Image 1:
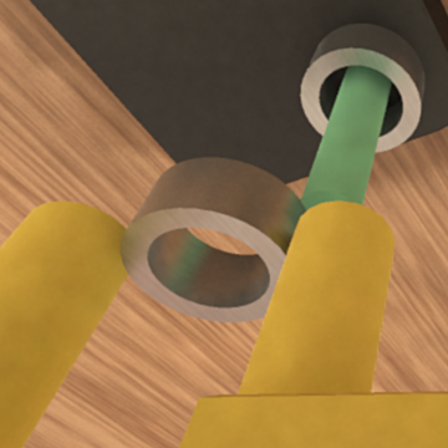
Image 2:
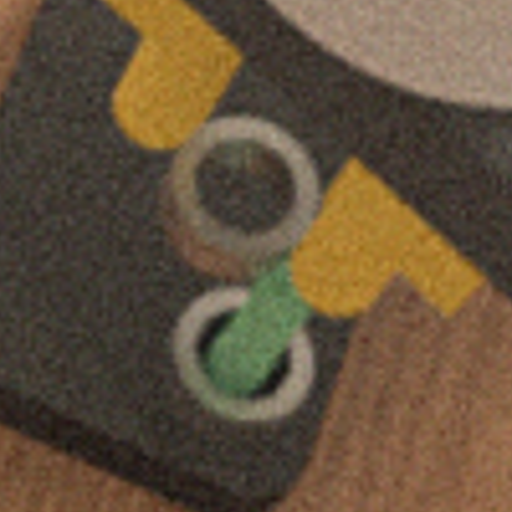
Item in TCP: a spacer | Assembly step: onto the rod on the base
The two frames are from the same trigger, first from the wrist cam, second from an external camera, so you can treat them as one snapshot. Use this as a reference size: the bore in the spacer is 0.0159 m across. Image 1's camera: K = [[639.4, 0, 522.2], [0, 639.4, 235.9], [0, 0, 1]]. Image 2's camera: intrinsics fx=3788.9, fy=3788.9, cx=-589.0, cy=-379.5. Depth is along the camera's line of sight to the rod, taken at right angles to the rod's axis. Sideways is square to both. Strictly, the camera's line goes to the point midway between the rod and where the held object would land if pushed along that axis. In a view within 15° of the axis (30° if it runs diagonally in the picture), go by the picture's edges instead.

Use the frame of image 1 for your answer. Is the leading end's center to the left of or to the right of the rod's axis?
Left
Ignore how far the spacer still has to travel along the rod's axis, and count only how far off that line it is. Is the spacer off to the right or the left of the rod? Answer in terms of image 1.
It's off to the left.
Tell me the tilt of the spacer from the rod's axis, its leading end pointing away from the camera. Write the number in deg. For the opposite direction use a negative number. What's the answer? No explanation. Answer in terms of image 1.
-2
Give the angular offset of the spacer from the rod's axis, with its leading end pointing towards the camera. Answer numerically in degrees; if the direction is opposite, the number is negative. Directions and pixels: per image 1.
2
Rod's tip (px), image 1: (328, 214)
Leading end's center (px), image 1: (233, 217)
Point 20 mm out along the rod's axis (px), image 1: (299, 313)
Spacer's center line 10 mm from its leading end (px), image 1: (212, 264)
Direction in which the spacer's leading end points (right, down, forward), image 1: [-0.03, -0.68, 0.73]
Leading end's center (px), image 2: (229, 212)
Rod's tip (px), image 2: (297, 277)
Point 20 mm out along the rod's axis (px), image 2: (332, 227)
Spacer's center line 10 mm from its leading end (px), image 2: (244, 188)
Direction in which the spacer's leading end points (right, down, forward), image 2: [-0.04, 0.51, 0.86]
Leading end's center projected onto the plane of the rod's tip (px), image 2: (228, 213)
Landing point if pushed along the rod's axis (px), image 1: (234, 215)
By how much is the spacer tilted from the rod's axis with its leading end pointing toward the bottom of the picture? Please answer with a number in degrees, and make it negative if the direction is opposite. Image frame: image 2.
-1
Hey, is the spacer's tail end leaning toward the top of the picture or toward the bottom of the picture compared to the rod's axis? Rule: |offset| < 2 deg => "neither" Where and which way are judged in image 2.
neither
